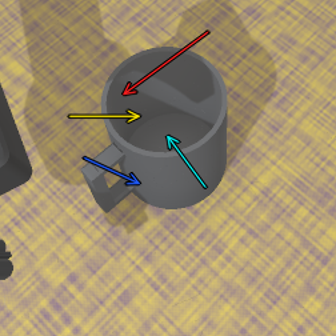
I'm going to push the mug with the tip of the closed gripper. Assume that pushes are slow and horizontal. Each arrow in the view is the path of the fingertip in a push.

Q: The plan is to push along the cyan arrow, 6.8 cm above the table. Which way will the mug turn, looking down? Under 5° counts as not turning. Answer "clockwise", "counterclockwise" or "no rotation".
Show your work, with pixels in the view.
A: The push goes from [205, 187] to [167, 136].
In the view, it goes mostly up.
The center of mass is at [164, 141]. Projected to the push's height, it's at [161, 124].
The push's line passes through the center of mass.
Pushing up, through the center of mass, slides it with almost no turn.
Answer: no rotation
